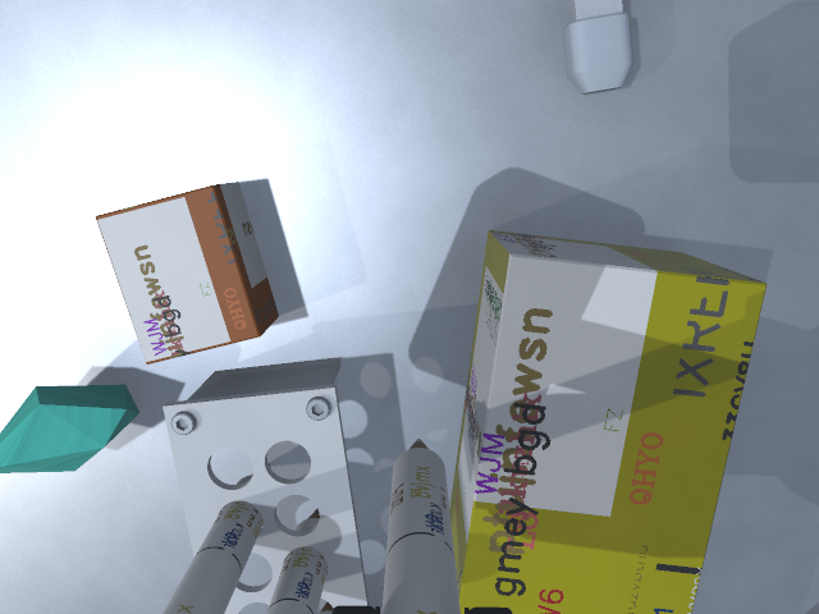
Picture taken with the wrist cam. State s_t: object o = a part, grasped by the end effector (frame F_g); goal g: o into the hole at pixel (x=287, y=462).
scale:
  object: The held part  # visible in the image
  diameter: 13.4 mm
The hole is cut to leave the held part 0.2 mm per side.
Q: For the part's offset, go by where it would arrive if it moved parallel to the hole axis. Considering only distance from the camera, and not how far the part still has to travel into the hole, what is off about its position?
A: It is too close to the camera
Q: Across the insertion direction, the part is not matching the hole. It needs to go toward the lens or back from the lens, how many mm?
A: Back from the lens, 18.9 mm.
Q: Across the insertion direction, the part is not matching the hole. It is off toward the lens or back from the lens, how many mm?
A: Toward the lens, 18.9 mm.
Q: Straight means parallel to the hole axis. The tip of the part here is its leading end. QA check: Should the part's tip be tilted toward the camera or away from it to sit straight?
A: The tip should be tilted 2.0° toward the camera.
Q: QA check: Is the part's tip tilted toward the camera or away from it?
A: The tip is tilted 2.0° away from the camera.
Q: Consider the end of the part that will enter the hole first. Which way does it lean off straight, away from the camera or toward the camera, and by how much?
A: Away from the camera, 2.0°
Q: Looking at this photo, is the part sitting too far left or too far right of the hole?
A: It's sitting too far right.
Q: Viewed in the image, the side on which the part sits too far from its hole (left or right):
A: Right
